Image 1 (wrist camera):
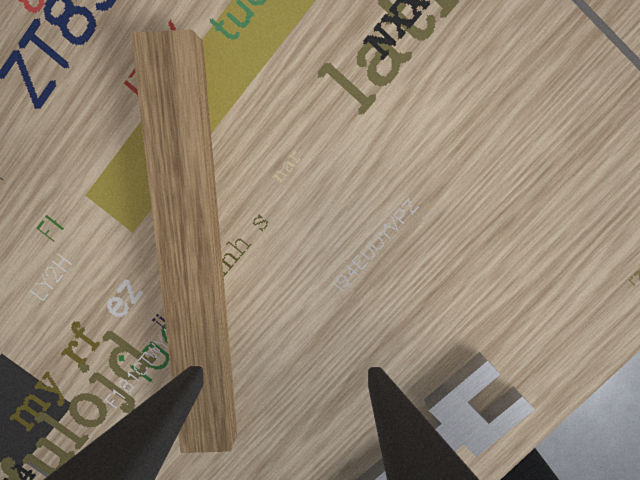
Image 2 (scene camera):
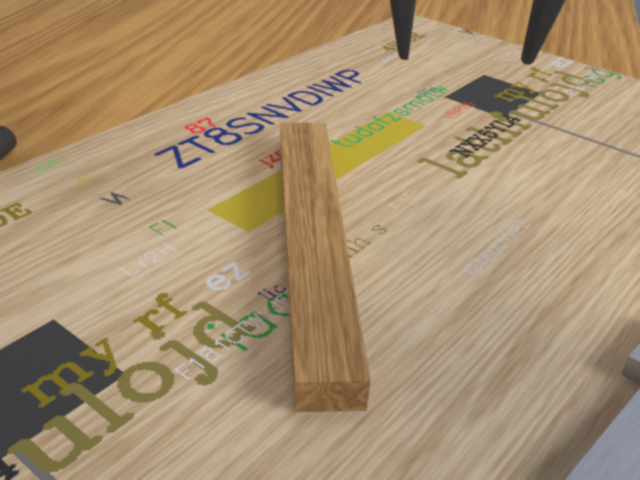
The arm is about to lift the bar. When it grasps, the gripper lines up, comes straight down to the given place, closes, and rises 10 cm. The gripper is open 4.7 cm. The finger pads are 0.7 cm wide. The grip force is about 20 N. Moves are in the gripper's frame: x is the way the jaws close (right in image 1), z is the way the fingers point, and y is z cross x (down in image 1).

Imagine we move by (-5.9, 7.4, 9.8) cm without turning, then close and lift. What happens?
It's held firmly, and lifts cleanly.
